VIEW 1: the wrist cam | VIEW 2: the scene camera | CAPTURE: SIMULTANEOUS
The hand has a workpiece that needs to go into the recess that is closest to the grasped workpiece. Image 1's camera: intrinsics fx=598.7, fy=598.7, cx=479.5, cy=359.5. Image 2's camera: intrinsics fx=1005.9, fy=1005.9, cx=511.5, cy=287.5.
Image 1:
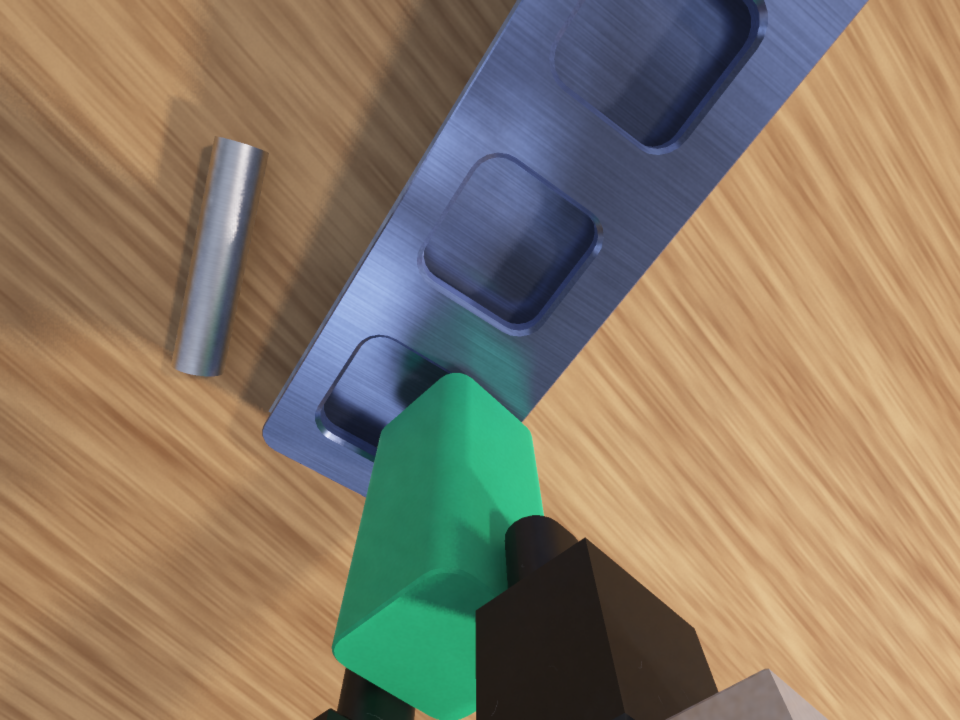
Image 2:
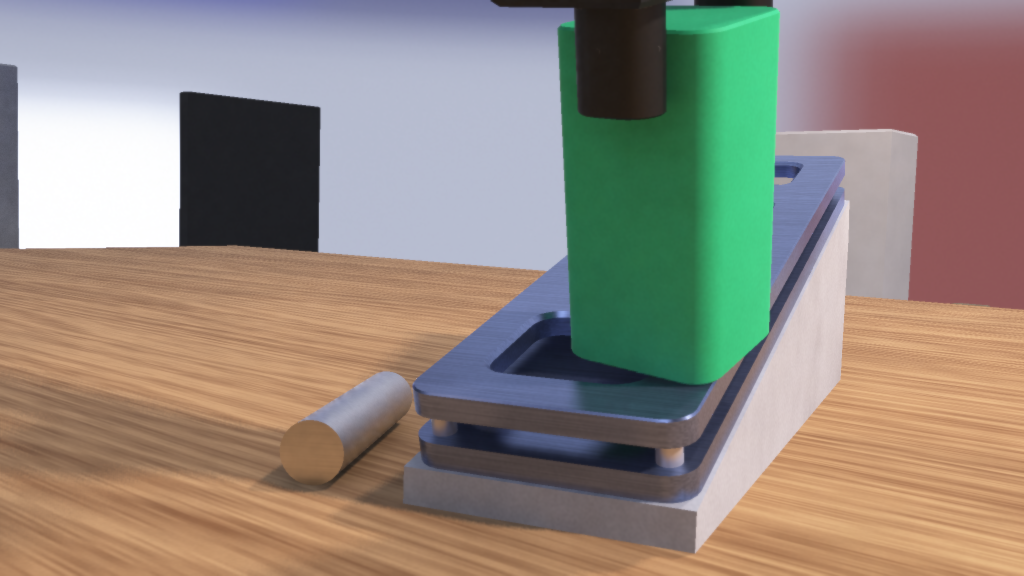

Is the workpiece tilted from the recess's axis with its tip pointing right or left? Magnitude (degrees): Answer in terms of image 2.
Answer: 1 degree left
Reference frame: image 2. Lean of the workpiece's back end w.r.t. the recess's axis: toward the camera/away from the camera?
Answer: Toward
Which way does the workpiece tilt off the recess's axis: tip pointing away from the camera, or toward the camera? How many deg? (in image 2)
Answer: 3 degrees away
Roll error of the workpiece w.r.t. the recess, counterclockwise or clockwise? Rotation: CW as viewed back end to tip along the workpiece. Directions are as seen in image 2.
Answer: Clockwise
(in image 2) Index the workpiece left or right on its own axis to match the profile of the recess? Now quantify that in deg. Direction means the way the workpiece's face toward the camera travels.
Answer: 12 degrees right
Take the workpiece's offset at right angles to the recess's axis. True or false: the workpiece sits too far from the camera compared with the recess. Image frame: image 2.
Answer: False
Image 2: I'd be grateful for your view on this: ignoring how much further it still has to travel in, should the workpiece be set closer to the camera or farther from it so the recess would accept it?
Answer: farther
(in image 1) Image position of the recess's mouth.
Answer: (395, 410)
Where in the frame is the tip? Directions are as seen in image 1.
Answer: (456, 437)
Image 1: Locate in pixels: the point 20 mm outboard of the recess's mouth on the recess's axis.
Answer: (384, 454)
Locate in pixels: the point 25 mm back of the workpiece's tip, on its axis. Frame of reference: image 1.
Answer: (453, 502)
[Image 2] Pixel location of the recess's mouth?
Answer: (585, 344)
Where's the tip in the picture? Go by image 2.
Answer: (670, 341)
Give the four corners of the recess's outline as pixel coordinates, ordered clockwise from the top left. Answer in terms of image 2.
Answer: (479, 368), (542, 311), (684, 321), (638, 384)
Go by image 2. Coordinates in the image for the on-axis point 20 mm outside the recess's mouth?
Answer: (579, 251)
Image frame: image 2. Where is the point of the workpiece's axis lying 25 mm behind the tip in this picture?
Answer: (670, 222)
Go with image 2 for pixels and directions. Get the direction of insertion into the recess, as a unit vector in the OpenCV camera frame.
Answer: [0.08, 0.94, 0.32]
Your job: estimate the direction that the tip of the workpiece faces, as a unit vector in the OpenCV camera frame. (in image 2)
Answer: [0.06, 0.93, 0.37]
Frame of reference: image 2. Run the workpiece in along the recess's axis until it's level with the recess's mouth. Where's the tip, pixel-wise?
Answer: (671, 346)
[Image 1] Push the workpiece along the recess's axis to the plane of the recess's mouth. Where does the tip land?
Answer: (456, 435)
